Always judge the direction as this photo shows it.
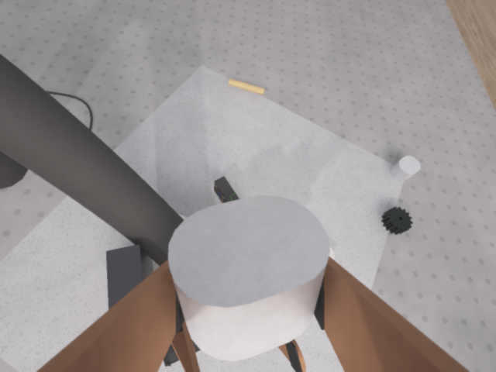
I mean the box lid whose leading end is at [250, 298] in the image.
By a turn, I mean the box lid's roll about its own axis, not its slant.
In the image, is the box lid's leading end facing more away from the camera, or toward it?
Away
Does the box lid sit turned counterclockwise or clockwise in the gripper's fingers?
Counterclockwise
